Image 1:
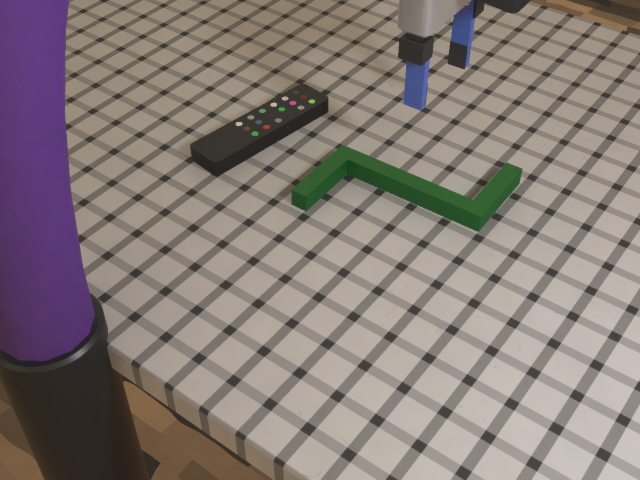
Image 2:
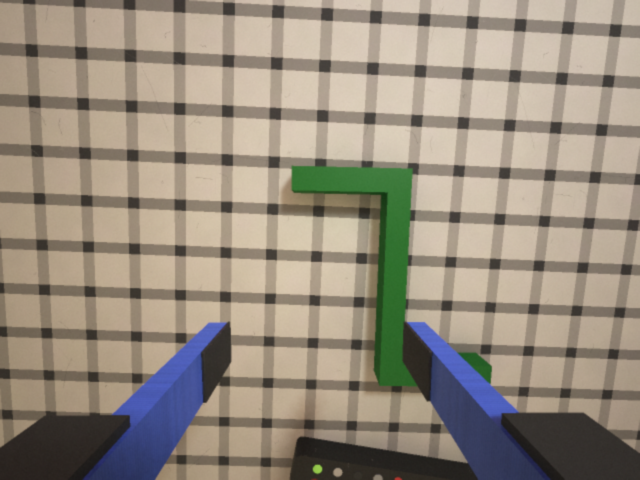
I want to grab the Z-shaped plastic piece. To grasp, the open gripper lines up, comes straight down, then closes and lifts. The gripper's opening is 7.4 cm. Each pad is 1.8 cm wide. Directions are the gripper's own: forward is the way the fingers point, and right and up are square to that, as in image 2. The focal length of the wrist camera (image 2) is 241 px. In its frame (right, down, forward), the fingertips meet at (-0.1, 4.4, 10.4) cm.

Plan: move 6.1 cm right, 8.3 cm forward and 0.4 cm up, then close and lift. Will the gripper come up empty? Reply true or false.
false

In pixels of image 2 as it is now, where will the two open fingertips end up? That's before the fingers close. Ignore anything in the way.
(348, 282) and (443, 282)

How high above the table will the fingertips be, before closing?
0.5 cm

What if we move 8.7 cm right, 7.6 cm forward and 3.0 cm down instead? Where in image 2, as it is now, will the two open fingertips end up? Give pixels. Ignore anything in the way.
(382, 329) and (479, 329)

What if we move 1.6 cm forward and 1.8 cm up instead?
(241, 289) and (392, 289)
